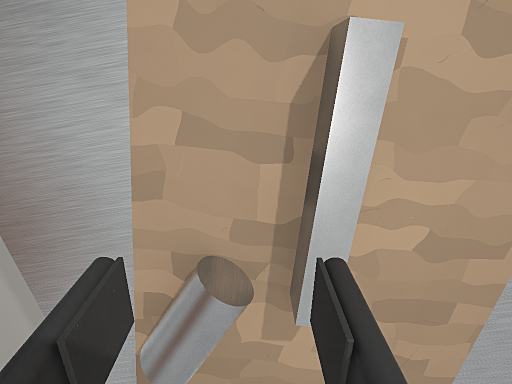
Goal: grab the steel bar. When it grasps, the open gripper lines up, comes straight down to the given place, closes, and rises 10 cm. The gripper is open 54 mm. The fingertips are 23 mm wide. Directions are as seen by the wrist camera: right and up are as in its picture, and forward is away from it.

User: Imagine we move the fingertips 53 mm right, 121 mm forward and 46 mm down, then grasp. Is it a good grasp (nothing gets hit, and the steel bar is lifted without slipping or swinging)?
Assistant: No

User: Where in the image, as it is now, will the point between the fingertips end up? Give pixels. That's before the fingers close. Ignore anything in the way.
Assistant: [316, 298]
